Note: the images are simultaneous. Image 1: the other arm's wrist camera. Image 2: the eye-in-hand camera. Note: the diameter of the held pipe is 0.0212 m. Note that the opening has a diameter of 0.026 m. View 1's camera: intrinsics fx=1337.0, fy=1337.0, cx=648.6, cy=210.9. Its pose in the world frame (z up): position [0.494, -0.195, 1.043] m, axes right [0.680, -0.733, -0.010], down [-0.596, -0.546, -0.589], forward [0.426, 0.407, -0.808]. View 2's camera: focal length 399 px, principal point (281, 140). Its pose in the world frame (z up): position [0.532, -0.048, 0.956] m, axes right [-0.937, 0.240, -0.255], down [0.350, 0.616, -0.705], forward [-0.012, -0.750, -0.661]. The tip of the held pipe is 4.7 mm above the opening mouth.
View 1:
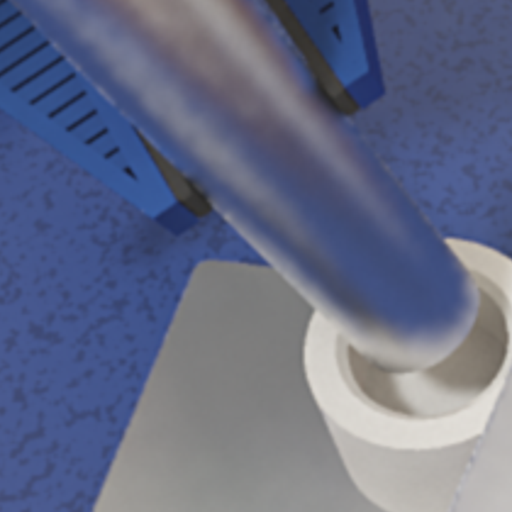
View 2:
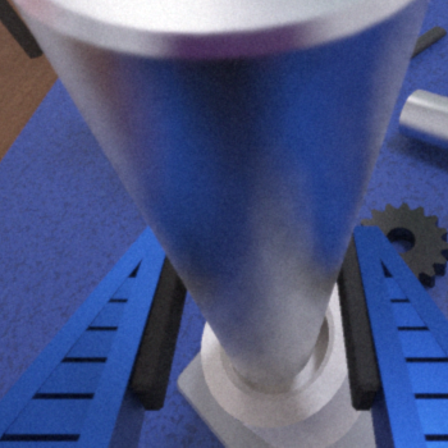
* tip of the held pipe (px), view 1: (417, 314)
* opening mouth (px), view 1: (427, 338)
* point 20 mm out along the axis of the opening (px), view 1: (407, 269)
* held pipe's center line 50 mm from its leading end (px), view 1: (246, 119)
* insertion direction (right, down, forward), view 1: [0.01, 0.59, 0.81]
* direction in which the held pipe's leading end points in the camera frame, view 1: [0.31, 0.56, 0.77]
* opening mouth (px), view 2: (275, 332)
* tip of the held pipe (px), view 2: (270, 332)
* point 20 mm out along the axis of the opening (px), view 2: (250, 295)
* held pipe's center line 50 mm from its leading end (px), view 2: (261, 249)
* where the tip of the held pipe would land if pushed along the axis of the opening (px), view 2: (275, 340)
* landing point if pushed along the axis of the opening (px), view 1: (421, 329)
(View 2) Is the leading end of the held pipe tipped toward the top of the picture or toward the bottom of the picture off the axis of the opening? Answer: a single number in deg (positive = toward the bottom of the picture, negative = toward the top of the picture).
-9
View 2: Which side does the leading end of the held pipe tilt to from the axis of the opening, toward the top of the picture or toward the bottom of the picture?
up
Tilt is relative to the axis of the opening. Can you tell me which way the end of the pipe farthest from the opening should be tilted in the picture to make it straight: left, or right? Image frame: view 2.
Left
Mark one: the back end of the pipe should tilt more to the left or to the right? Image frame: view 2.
left
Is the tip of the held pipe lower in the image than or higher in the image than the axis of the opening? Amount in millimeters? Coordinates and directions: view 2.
lower, 1.9 mm
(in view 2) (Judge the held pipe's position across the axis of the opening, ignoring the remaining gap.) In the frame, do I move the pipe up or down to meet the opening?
up
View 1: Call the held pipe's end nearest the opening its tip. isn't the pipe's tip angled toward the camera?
yes
